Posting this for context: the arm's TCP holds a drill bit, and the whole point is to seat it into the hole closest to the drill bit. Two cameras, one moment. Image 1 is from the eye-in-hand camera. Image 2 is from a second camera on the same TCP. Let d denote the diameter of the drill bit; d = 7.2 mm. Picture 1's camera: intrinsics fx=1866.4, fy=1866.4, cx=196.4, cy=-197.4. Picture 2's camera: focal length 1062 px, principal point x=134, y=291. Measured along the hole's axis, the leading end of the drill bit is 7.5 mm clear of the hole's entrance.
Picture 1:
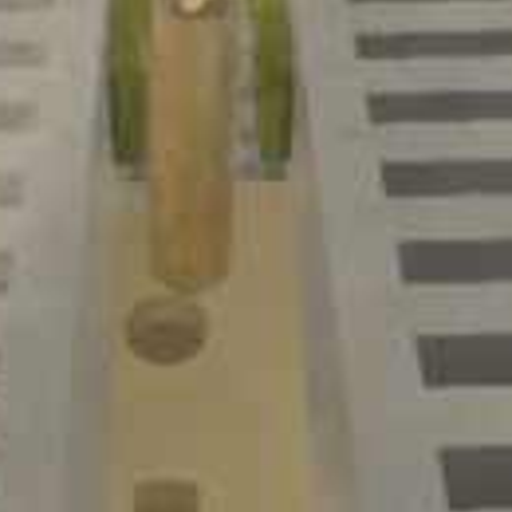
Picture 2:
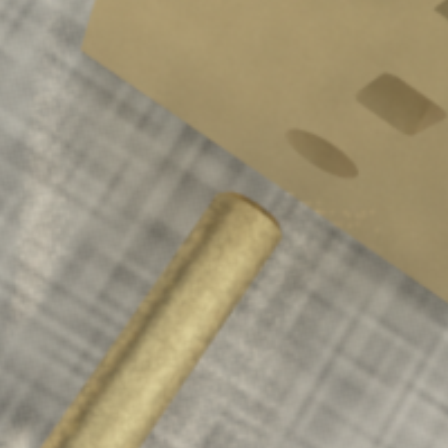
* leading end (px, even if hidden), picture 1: x=189, y=263
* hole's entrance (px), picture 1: x=165, y=328
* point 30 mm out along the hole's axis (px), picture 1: x=155, y=107
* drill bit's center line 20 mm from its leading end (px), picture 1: x=192, y=115
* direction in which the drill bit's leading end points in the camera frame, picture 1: [-0.01, 0.75, 0.66]
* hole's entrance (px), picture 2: x=321, y=154
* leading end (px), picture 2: x=253, y=210
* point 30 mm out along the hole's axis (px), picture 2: x=141, y=434
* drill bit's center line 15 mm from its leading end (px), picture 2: x=160, y=345
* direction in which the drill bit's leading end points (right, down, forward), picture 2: [0.57, -0.81, 0.14]
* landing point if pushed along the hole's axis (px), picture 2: x=296, y=143
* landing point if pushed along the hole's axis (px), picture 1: x=191, y=314
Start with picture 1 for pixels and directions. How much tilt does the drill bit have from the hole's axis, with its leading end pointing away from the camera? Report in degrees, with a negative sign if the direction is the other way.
0
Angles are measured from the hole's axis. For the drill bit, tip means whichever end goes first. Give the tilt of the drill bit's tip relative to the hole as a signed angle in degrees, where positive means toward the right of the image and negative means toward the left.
-2°
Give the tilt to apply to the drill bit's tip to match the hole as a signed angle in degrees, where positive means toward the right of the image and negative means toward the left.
+2°
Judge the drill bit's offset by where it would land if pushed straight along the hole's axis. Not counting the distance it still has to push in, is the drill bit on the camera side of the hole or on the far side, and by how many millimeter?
On the far side, 1.3 mm.
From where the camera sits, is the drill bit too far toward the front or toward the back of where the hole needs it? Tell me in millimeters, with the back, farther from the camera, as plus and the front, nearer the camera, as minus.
+1.3 mm
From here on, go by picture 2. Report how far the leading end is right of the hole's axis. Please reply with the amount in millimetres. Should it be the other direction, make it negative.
-2.4
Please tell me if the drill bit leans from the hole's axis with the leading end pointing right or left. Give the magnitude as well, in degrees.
2° right
